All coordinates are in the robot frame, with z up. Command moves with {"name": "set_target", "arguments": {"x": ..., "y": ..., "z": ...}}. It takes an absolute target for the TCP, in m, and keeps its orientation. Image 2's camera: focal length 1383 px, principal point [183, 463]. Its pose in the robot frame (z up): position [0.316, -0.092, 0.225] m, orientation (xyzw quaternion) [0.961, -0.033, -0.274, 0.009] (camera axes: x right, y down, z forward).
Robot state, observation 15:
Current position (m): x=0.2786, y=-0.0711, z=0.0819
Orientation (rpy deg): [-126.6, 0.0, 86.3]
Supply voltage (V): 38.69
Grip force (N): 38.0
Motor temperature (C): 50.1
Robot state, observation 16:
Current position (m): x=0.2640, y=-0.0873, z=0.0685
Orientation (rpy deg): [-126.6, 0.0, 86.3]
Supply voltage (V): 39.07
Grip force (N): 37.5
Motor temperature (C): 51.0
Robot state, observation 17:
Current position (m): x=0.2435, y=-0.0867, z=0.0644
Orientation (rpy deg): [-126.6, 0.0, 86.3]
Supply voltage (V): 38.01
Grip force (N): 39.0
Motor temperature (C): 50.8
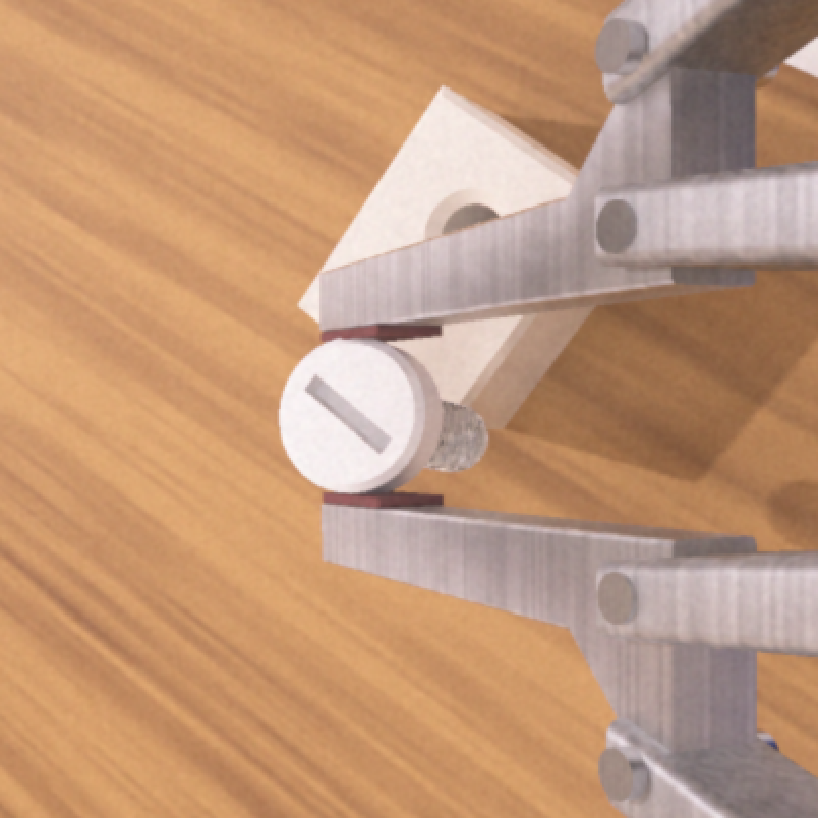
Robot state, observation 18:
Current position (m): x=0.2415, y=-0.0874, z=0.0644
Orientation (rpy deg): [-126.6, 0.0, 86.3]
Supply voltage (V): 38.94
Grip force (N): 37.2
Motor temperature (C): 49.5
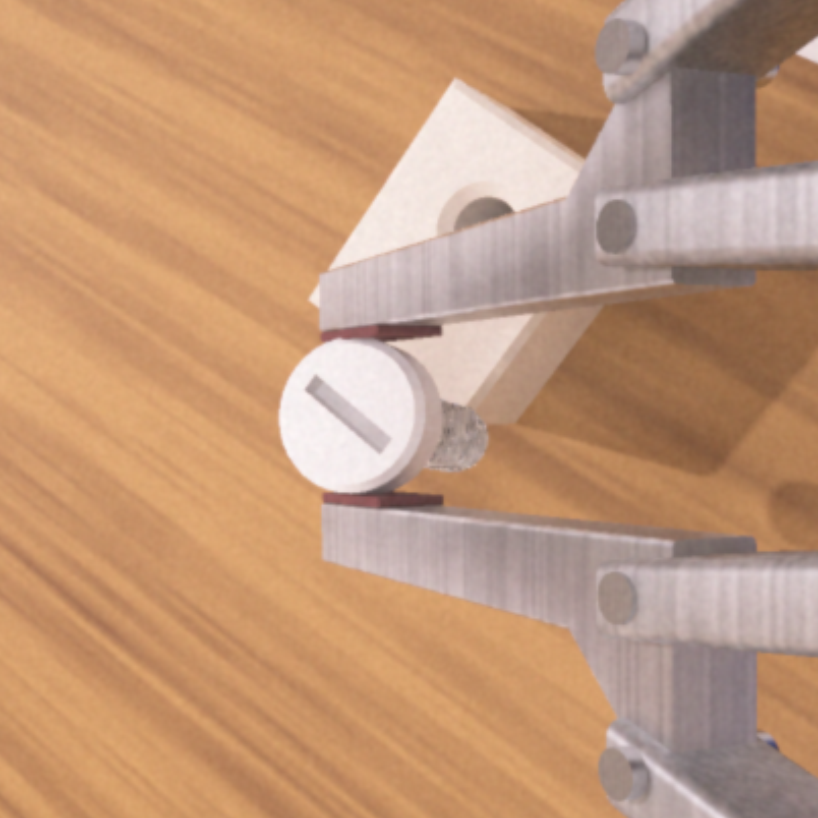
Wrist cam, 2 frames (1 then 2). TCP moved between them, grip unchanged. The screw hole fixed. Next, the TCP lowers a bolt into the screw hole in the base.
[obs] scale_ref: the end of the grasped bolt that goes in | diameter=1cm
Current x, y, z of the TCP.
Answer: x=0.2415, y=-0.0874, z=0.0644
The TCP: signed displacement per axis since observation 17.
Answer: x=-0.0020, y=-0.0007, z=0.0000
